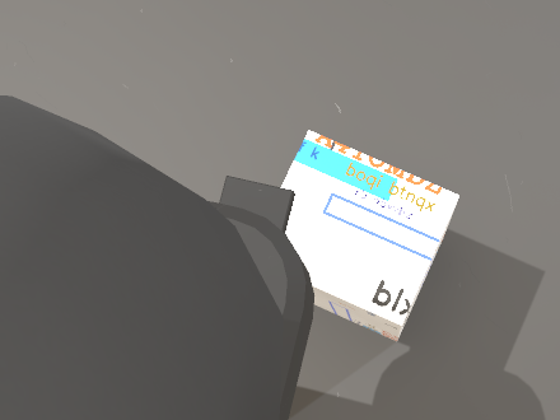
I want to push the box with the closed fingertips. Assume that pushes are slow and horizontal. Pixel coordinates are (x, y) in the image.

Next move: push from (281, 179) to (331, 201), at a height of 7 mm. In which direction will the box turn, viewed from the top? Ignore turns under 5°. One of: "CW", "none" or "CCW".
CW
